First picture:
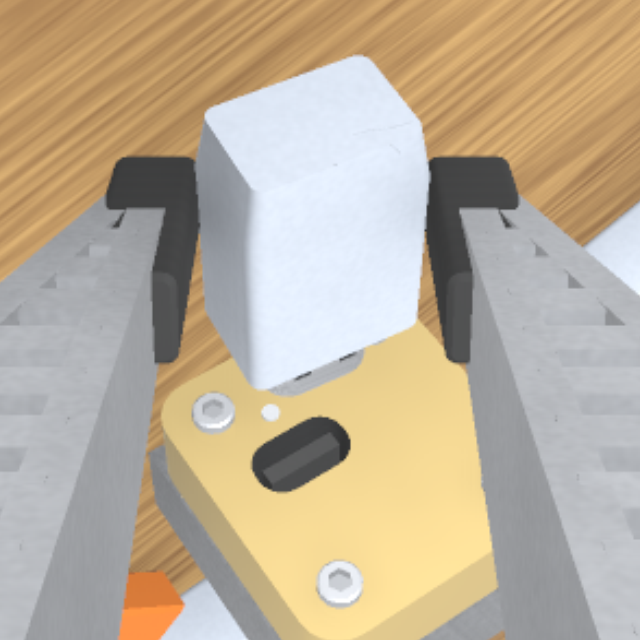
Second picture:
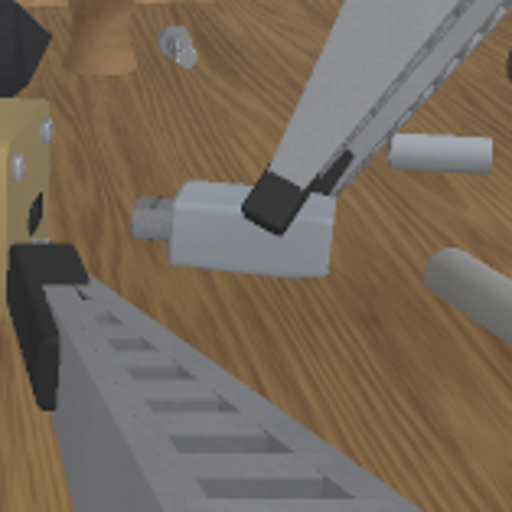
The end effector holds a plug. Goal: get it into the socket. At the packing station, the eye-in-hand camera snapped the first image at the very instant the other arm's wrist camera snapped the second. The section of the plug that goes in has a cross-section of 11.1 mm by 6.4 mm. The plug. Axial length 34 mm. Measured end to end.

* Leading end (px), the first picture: [310, 361]
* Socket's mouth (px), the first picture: [301, 453]
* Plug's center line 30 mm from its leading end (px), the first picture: [312, 152]
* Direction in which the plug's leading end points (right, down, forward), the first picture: [-0.01, 0.69, 0.73]
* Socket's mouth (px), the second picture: [35, 214]
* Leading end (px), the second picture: [136, 217]
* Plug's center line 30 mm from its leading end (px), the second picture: [308, 234]
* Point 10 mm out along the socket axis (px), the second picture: [87, 219]
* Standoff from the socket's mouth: 19.0 mm
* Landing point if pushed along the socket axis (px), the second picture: [35, 207]
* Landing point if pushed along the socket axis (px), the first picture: [310, 463]

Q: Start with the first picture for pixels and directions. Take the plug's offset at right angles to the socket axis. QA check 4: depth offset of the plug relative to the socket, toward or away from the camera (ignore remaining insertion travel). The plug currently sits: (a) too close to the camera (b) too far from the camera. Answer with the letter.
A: a

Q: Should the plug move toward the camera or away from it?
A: away

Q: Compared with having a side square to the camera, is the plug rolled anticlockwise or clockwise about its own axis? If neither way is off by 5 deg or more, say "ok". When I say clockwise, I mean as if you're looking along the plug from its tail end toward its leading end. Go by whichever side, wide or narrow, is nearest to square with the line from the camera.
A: Anticlockwise

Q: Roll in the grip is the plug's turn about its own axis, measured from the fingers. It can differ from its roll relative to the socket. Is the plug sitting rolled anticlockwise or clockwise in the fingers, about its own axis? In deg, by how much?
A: Anticlockwise, 28 deg

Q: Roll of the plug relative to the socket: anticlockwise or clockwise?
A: Clockwise

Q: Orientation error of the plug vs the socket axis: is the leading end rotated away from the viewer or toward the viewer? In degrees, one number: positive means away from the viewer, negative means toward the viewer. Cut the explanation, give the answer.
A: 0
